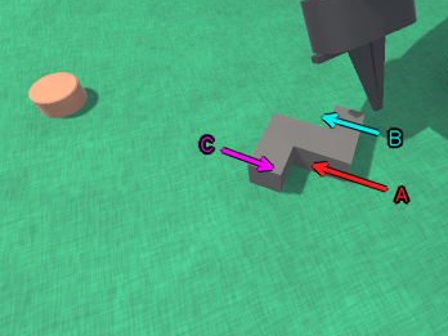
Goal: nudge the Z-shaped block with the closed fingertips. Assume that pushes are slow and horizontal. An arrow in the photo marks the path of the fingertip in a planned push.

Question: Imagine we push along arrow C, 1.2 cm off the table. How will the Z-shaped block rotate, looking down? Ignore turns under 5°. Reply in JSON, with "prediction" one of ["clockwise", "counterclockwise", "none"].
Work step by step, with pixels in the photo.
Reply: The push goes from (223, 150) to (270, 167).
In the photo, it goes mostly right.
The center of mass is at (309, 146).
The push's line passes below the center of mass.
Pushing right, below the center of mass, turns it counterclockwise.
Answer: {"prediction": "counterclockwise"}
